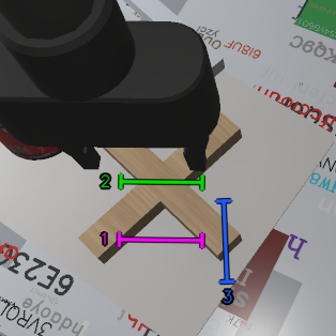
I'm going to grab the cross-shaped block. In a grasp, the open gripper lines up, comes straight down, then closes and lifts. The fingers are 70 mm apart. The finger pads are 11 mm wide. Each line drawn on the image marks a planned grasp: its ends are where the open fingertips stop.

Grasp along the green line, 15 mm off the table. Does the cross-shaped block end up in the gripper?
Yes
